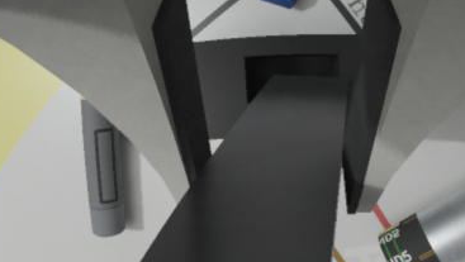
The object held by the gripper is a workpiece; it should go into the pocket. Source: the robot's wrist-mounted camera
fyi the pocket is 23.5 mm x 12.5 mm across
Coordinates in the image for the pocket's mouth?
(292, 77)
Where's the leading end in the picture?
(310, 89)
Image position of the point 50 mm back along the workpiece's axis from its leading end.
(279, 169)
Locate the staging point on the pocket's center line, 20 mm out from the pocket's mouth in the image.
(290, 79)
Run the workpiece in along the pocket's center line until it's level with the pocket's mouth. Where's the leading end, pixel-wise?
(310, 88)
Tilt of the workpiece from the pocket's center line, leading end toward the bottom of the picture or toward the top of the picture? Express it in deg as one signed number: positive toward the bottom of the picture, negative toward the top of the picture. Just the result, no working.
-11.6
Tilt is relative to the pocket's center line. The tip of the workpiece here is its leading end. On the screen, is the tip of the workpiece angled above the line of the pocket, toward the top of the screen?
Yes
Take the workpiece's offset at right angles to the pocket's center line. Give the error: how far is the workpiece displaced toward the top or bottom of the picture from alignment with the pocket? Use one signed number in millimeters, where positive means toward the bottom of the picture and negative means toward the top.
+2.7 mm
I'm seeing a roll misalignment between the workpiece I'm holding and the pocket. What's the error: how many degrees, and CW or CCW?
3.1° CW
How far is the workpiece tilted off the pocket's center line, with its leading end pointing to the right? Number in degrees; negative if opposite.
6.5
